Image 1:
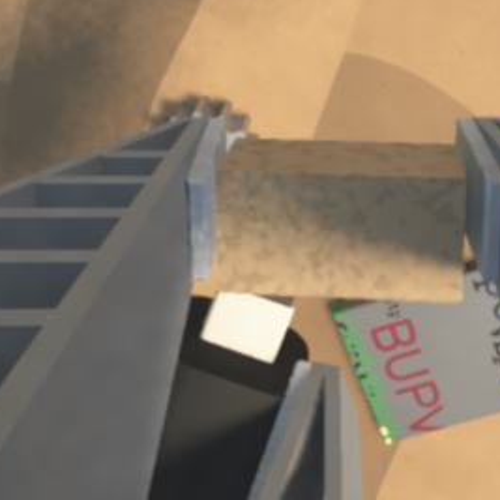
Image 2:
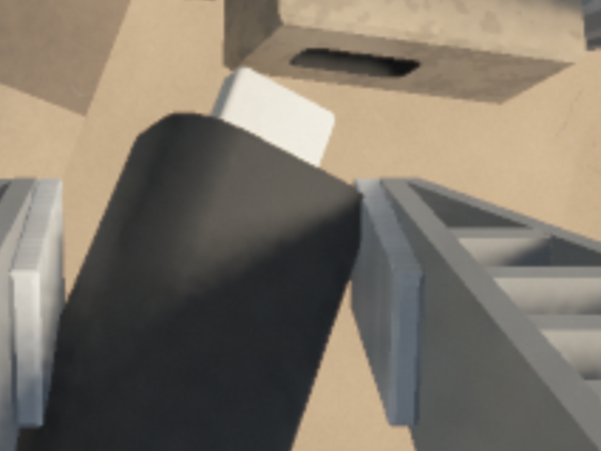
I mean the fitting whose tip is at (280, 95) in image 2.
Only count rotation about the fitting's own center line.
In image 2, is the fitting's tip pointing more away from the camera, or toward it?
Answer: away

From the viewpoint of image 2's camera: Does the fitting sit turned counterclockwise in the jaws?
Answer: no
